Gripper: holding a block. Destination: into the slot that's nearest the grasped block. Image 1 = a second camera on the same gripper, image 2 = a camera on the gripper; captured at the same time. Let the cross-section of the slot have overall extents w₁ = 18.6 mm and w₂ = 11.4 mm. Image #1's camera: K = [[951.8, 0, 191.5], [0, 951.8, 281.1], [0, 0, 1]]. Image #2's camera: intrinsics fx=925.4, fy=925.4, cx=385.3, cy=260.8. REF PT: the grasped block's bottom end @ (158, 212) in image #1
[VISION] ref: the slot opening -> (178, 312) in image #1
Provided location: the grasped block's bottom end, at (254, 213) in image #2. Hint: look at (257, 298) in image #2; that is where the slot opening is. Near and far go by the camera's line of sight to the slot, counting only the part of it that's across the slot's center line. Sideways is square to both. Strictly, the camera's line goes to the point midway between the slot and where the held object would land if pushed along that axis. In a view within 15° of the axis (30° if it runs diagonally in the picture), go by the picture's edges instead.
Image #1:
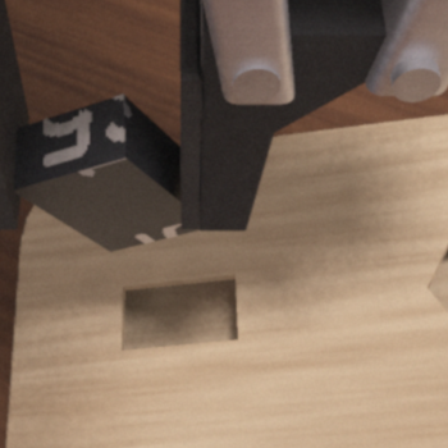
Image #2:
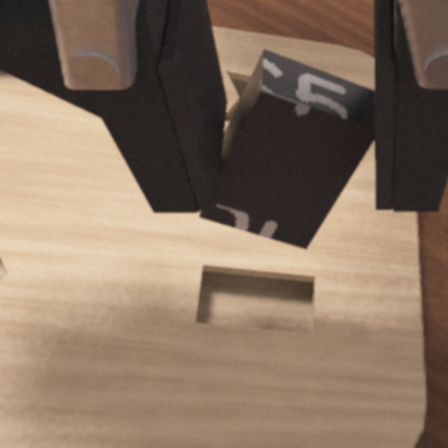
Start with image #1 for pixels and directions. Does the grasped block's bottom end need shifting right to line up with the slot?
no
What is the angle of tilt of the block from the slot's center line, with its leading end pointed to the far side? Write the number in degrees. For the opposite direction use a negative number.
1
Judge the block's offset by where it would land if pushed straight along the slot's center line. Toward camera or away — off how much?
2.0 mm away from the camera.
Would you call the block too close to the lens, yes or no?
No
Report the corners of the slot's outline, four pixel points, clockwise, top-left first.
(122, 286), (235, 274), (238, 339), (121, 350)
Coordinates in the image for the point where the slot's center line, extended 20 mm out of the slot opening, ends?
(150, 253)
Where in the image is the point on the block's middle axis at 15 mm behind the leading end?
(101, 169)
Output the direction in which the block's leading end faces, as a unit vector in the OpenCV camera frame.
[0.44, 0.29, 0.85]
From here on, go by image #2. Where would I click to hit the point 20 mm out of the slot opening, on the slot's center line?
(270, 222)
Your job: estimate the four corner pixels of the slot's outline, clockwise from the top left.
(202, 264), (315, 276), (313, 333), (195, 322)
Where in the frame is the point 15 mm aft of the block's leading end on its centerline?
(297, 135)
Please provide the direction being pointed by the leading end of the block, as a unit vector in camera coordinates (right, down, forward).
[-0.45, 0.63, 0.63]
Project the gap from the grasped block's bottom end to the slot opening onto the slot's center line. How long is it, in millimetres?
25.5 mm
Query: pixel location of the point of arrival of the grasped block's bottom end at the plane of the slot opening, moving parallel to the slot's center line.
(240, 313)
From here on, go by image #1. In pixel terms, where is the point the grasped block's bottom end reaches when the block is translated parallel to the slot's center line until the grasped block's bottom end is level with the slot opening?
(194, 292)
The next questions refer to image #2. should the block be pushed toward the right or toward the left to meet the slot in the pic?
toward the right
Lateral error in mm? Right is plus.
-2.3 mm
